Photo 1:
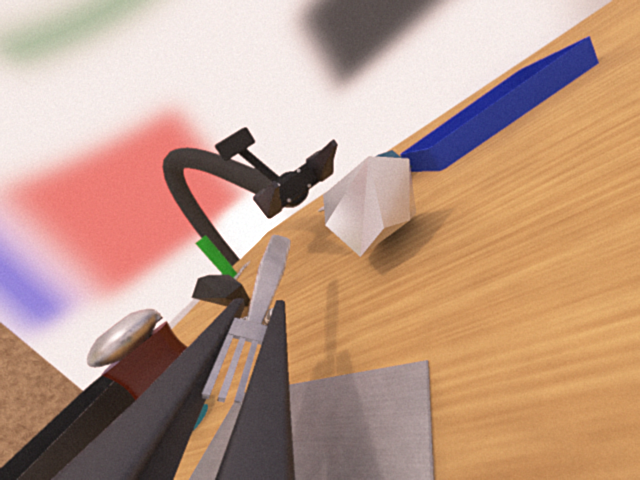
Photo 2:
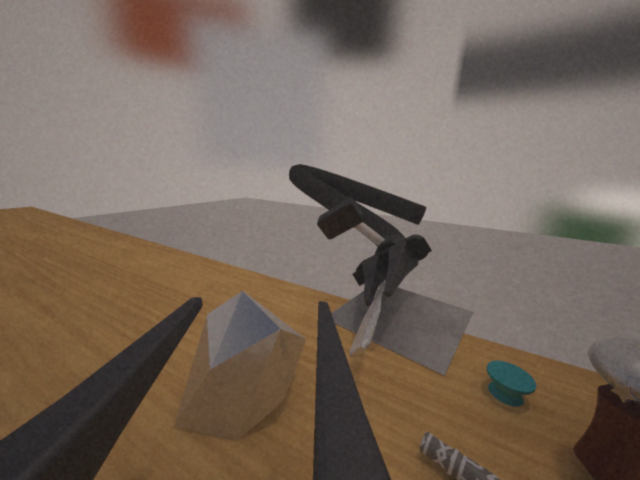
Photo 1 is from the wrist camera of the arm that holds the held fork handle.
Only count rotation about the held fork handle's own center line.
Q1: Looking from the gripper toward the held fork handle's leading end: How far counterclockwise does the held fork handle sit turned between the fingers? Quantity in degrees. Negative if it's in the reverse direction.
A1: -17
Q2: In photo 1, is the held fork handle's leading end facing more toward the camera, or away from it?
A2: Away
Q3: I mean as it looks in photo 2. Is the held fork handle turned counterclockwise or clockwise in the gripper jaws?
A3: Counterclockwise
